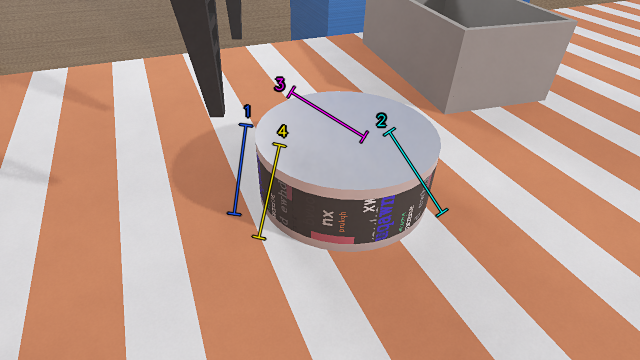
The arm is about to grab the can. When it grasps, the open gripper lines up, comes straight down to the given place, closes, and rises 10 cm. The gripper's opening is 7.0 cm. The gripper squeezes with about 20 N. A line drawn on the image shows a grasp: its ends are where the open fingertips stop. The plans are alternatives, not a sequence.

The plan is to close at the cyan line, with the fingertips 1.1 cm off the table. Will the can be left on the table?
Yes.

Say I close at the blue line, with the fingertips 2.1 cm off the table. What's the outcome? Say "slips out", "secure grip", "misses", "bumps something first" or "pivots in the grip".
misses

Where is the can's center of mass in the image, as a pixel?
[344, 162]
